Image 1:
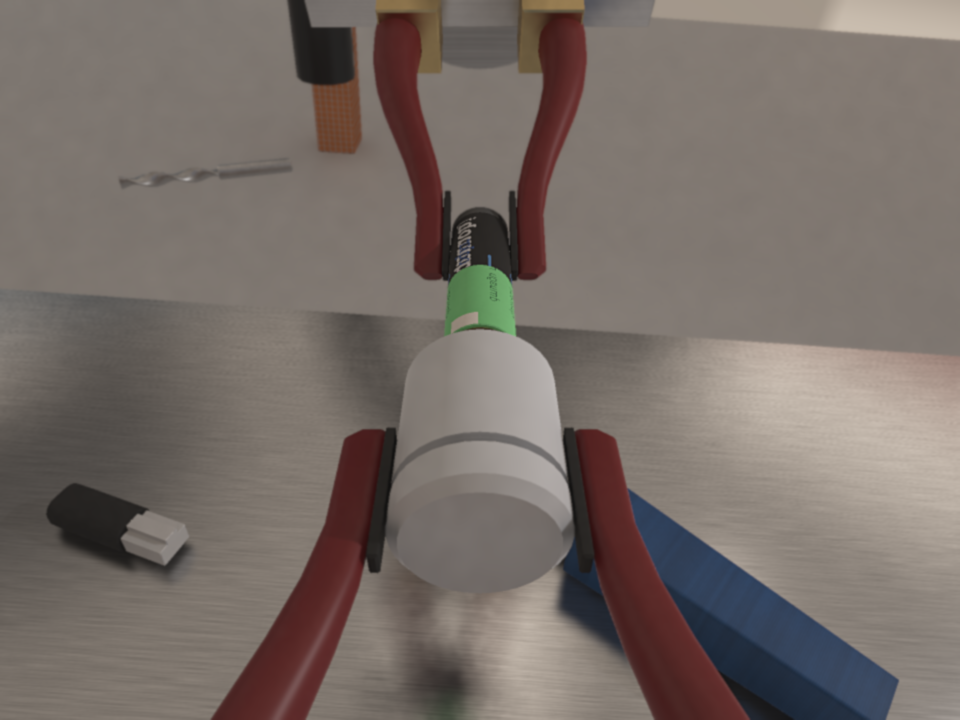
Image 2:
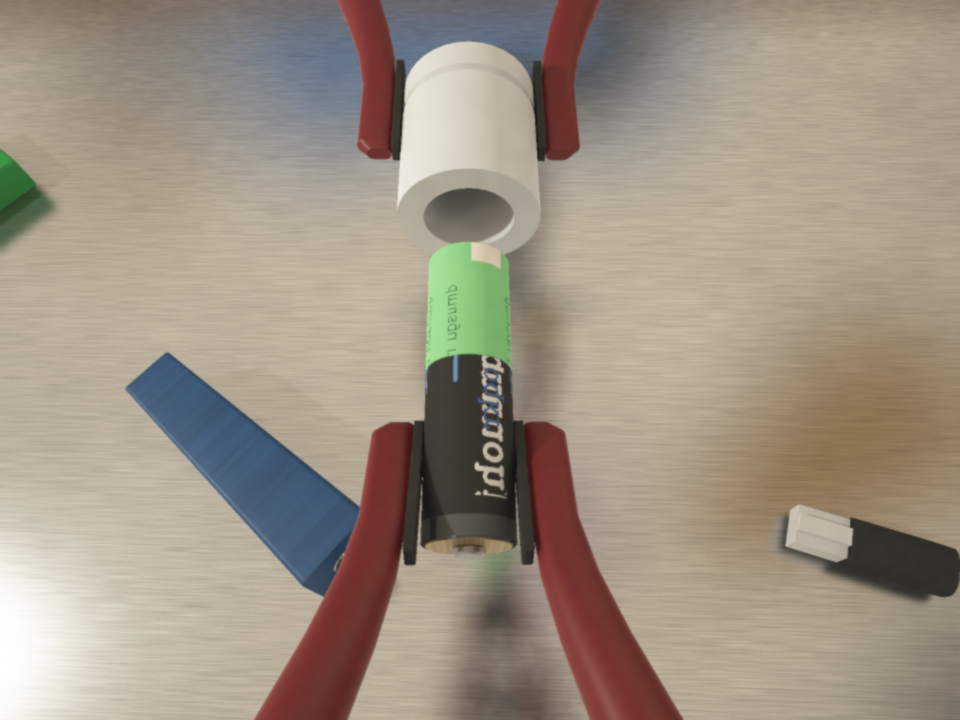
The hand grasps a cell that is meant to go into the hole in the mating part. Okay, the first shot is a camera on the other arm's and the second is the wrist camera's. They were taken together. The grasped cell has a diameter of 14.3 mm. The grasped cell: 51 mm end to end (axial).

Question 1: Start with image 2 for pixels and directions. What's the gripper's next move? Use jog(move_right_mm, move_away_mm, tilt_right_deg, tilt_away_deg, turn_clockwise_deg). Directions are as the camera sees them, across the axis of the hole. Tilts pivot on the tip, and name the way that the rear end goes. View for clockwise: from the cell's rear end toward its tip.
jog(0.0, 0.0, 0, 0, 0)
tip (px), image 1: (479, 354)
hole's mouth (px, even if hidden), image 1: (480, 389)
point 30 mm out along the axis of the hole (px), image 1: (480, 298)
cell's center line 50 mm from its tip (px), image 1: (479, 232)
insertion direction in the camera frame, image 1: [0.00, 0.62, -0.78]
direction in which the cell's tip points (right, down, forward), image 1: [0.00, 0.62, -0.78]
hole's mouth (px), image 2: (468, 218)
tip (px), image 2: (468, 264)
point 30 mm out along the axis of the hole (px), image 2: (468, 362)
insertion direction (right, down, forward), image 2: [-0.01, -0.90, 0.44]
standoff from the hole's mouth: 10.3 mm
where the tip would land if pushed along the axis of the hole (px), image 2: (468, 218)
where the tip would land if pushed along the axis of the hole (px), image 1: (479, 389)
